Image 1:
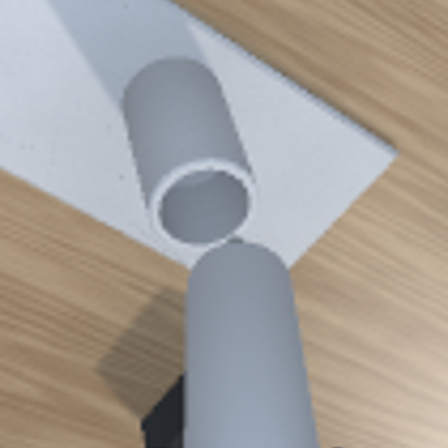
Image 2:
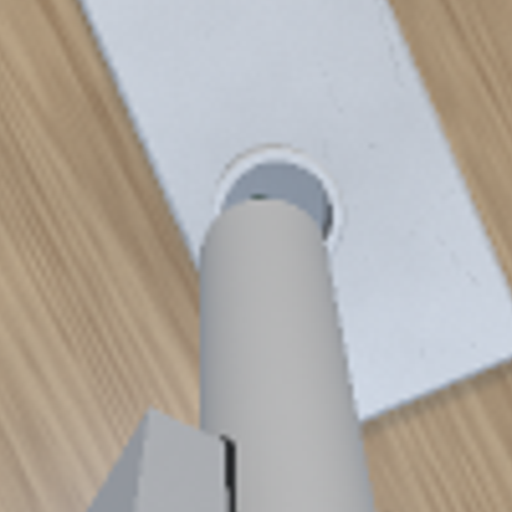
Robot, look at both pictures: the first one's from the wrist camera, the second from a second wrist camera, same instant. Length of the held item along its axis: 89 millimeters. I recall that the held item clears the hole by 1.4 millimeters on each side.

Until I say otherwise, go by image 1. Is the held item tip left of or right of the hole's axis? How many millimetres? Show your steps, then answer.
Tip at (235, 242), hole at (204, 208)
Gap along the axis ≈ 8.7 mm
Pushed straight in, it lands at (225, 210)
Its miss has a component of 19.1 px right
Scale that way ≈ 6.28 px/mm
Offset = 19.1 / 6.28 = 3.0 mm
Answer: 3.0 mm right
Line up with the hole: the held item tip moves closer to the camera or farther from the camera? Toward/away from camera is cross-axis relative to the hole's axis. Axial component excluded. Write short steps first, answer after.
Tip at (235, 242), hole at (204, 208)
Gap along the axis ≈ 8.7 mm
Pushed straight in, it lands at (225, 210)
Its miss has a component of 8.2 px farther from the camera
Scale that way ≈ 4.99 px/mm
Offset = 8.2 / 4.99 = 1.6 mm
Answer: Closer
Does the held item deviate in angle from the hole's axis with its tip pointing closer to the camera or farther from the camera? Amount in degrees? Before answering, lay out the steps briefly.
If it were straight, the held item would be seen about 39° from end-on
It's seen about 22° from end-on
Its rear end leans 39 - 22 = 17° closer to the camera, so its tip points farther from the camera
Answer: 17 degrees farther
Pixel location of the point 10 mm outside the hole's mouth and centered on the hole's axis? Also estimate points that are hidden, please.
(216, 245)
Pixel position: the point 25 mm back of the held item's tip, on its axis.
(241, 311)
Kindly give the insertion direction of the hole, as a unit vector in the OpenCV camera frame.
[-0.17, -0.61, 0.77]
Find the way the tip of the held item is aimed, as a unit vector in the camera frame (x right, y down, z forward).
[0.00, -0.39, 0.92]
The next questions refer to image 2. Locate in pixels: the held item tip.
(258, 202)
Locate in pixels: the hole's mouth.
(277, 216)
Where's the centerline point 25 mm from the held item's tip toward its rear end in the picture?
(265, 283)
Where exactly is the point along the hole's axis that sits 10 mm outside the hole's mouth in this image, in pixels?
(279, 221)
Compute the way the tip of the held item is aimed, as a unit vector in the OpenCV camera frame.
[0.00, -0.39, 0.92]
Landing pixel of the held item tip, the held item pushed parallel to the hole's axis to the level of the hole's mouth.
(258, 199)
